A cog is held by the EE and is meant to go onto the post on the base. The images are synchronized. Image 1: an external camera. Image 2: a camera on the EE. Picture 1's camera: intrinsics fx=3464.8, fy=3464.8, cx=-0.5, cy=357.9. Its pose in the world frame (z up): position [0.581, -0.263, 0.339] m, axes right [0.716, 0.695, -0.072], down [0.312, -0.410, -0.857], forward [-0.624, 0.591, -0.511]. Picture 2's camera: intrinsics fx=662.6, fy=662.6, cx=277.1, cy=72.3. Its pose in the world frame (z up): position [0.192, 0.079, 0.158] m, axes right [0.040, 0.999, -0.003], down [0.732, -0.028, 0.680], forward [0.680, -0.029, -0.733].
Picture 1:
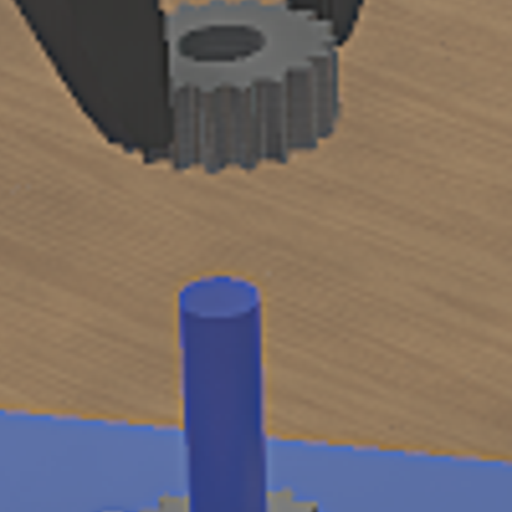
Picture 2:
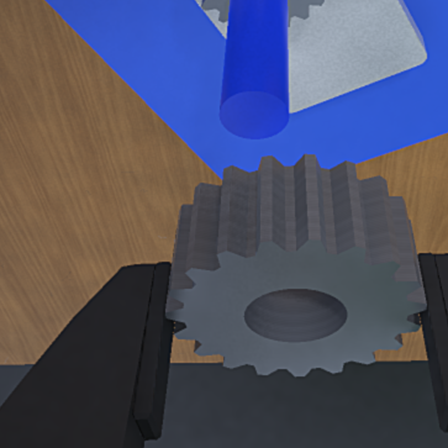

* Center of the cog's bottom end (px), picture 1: (227, 123)
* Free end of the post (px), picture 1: (218, 297)
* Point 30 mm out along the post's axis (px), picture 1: (210, 119)
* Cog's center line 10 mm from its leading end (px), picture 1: (222, 61)
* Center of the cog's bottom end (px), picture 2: (293, 232)
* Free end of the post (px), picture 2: (254, 116)
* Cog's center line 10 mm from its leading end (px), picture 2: (295, 295)
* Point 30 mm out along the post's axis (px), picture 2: (248, 269)
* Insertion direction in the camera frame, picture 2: [0.00, -0.68, 0.73]
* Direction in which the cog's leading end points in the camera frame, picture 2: [-0.01, -0.65, 0.76]
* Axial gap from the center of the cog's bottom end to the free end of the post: 25.8 mm
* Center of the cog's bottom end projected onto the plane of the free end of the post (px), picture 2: (291, 104)
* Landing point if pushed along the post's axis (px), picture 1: (233, 274)
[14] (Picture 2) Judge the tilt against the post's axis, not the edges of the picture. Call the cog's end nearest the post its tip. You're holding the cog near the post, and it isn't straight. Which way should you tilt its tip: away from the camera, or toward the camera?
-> toward
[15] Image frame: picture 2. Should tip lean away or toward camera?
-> toward
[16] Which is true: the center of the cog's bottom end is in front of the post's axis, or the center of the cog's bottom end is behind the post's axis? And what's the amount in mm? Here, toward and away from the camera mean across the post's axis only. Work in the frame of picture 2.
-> 3.1 mm in front
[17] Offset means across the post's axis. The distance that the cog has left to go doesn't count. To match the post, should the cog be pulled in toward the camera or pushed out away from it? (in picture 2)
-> Pushed out
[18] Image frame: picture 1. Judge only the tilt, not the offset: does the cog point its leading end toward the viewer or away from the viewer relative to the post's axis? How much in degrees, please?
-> 2 degrees toward
